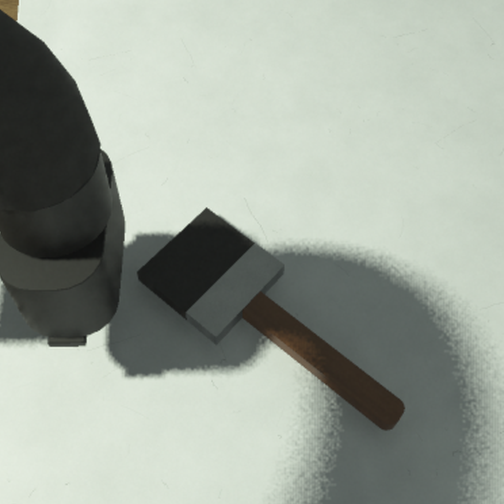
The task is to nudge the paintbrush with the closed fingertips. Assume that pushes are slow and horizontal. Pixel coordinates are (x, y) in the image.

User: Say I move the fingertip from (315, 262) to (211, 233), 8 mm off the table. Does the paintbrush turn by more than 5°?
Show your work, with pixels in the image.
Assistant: In the image, it goes mostly left.
The center of mass is at (246, 300).
The push's line passes above the center of mass.
Pushing left, above the center of mass, turns it counterclockwise.
Answer: Yes.
